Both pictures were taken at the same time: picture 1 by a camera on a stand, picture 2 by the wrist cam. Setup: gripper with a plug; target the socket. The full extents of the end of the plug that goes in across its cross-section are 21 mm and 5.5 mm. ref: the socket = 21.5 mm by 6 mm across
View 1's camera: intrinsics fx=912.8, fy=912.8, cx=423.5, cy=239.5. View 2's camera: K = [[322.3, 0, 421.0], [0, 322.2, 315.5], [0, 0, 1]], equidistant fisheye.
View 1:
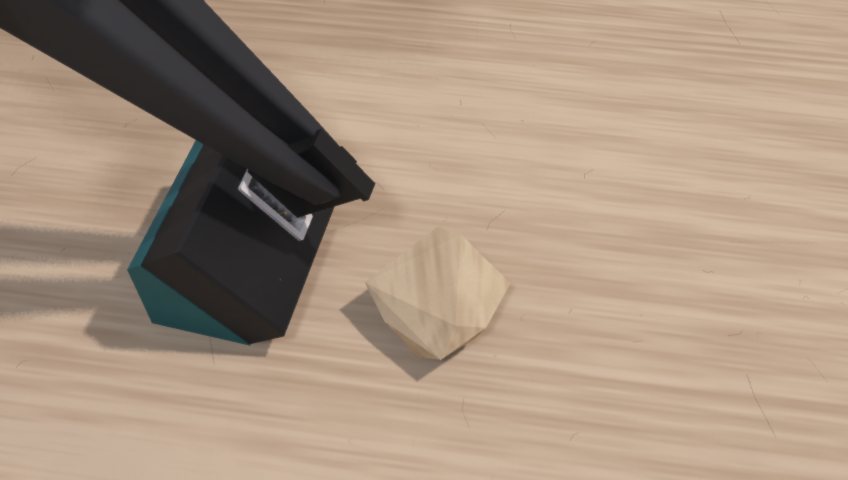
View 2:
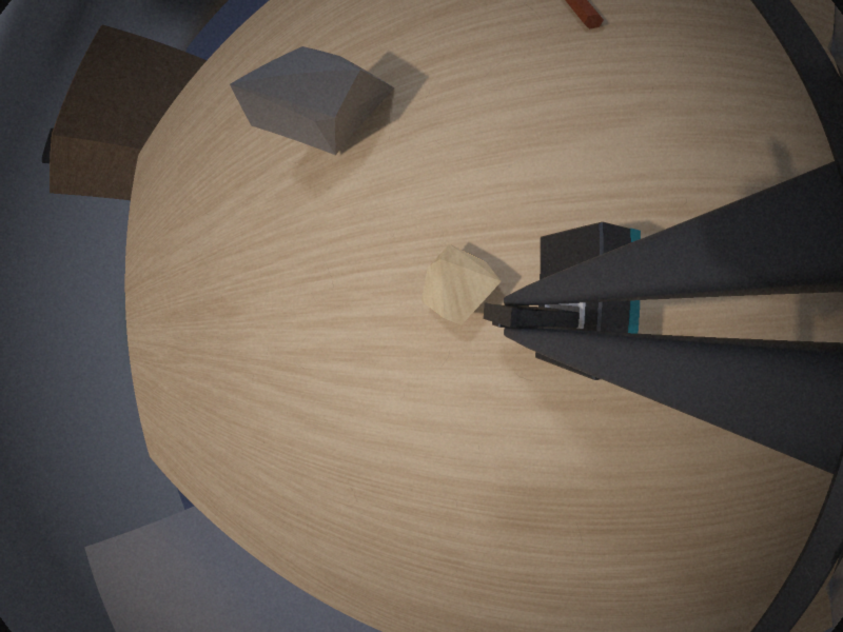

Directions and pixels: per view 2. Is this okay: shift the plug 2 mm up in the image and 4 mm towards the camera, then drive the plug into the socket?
No. That move goes the wrong way. Move the plug 2 mm up in the image and 4 mm away from the camera. Then slide it straight in.
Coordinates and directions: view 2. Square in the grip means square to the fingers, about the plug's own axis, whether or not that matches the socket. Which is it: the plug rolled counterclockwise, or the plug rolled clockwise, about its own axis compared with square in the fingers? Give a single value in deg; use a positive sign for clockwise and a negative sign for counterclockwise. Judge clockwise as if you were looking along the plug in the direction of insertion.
+6
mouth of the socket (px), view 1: (278, 202)
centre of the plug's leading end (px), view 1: (275, 188)
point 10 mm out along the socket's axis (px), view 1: (301, 193)
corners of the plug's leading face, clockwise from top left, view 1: (253, 157), (303, 204), (297, 218), (246, 172)
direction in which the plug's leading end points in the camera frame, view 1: [-0.76, 0.19, 0.62]
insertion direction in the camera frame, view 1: [-0.75, 0.21, 0.62]
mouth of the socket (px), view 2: (561, 312)
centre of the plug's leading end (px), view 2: (562, 316)
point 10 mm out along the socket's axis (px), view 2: (540, 312)
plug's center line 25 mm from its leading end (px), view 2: (504, 314)
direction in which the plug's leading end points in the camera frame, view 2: [0.98, 0.04, 0.20]
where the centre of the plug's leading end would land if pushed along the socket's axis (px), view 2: (567, 317)
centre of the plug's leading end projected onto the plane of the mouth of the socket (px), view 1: (270, 190)
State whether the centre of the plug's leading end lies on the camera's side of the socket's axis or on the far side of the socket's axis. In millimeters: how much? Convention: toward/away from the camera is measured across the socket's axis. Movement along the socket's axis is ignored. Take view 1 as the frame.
camera's side, 1 mm
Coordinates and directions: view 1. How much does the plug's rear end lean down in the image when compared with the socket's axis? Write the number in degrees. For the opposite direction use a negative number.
+1
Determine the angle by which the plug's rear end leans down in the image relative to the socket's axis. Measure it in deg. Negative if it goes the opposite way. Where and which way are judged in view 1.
+1
